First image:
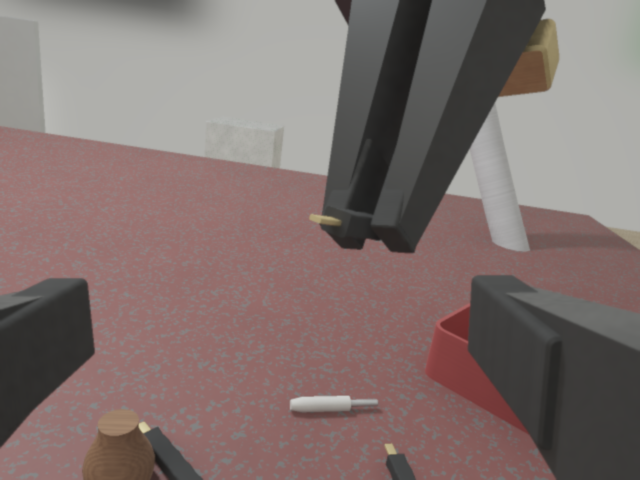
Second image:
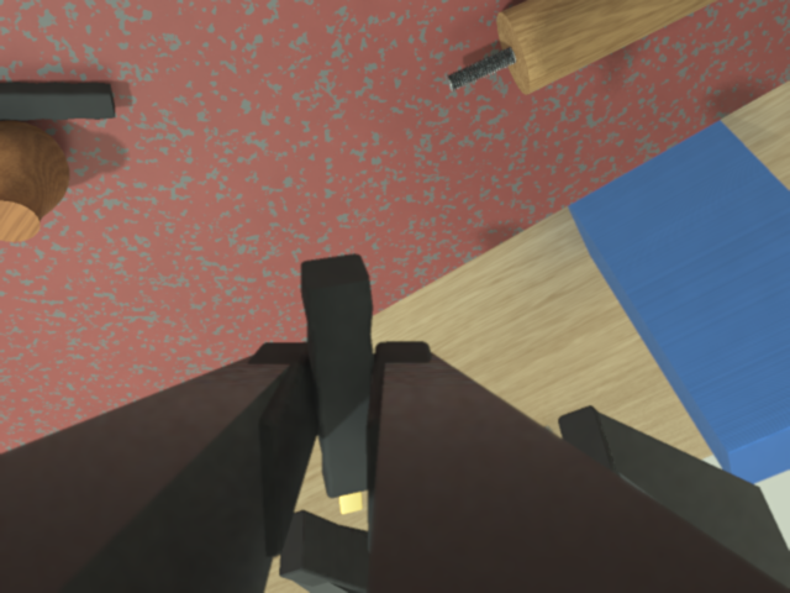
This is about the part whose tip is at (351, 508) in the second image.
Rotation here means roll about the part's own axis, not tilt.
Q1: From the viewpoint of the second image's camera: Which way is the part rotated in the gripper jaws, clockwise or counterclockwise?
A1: counterclockwise
